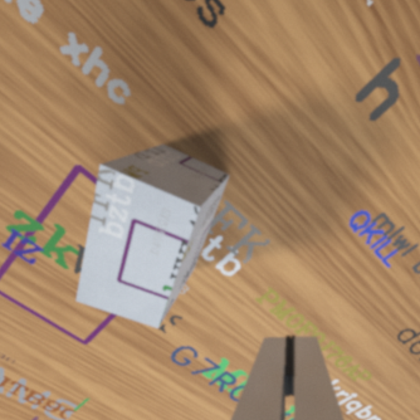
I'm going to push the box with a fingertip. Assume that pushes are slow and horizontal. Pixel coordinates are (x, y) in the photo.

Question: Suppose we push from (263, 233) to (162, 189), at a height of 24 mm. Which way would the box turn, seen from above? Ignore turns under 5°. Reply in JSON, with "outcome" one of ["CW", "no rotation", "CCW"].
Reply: {"outcome": "CCW"}
